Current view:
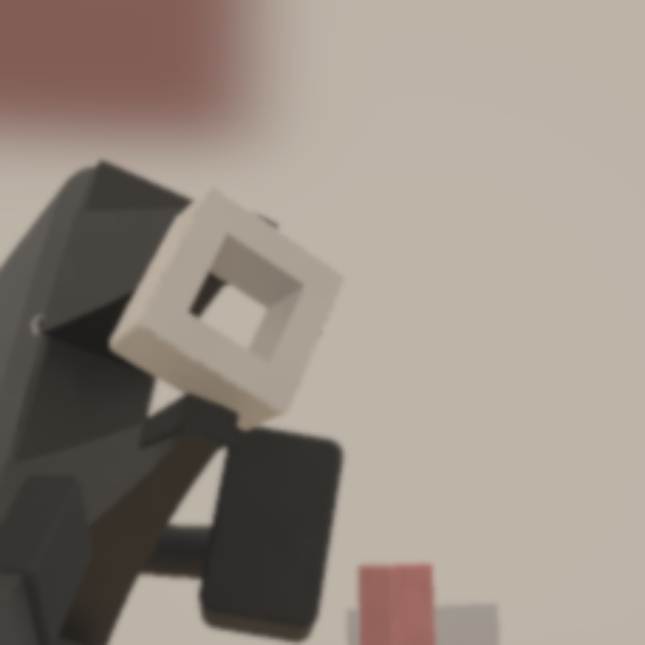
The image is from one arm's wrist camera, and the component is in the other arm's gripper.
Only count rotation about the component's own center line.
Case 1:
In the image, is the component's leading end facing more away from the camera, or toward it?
Toward
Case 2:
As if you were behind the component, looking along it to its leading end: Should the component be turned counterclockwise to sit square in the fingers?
No
